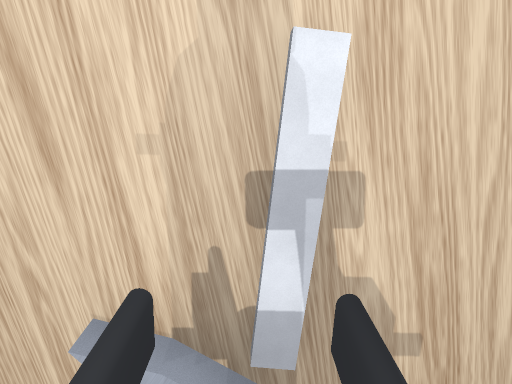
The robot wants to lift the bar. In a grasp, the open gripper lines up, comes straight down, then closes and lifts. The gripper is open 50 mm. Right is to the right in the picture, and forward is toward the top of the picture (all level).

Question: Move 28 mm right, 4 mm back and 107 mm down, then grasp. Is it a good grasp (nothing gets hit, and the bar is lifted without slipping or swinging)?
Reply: Yes

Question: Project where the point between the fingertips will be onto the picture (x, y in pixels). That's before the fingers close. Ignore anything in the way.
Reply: [294, 214]

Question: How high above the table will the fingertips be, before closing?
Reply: 2 mm

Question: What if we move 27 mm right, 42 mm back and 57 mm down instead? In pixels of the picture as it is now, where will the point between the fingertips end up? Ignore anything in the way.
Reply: [303, 322]

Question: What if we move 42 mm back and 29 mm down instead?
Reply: [246, 367]

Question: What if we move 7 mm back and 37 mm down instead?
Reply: [246, 279]

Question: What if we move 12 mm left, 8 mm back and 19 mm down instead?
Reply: [210, 307]
